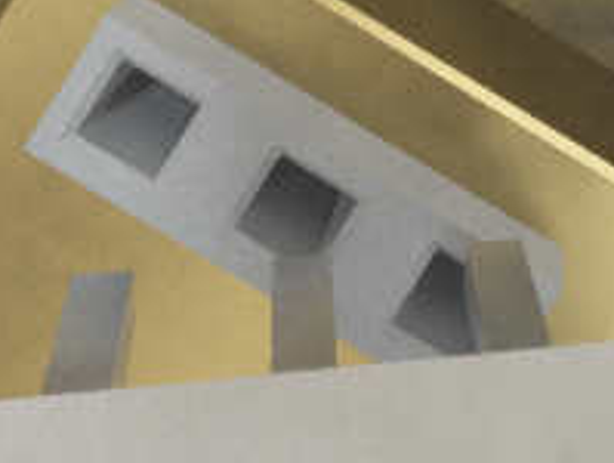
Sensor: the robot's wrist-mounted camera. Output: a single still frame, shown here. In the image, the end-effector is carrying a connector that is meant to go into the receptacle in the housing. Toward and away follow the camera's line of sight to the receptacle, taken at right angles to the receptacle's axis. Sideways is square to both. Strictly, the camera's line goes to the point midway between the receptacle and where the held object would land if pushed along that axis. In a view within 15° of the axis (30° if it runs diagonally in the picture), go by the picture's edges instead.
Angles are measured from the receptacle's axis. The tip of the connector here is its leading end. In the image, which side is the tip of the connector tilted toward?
Left
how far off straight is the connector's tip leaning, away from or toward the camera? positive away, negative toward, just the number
-2°
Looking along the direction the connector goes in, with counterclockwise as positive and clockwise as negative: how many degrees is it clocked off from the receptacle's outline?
32°
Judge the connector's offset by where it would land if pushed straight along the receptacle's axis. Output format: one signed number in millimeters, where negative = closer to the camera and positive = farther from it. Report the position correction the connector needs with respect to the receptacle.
-1.9
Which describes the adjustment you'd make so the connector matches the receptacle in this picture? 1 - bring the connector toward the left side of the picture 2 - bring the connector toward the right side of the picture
1
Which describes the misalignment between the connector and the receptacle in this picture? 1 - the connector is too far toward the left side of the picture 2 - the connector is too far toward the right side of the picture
2
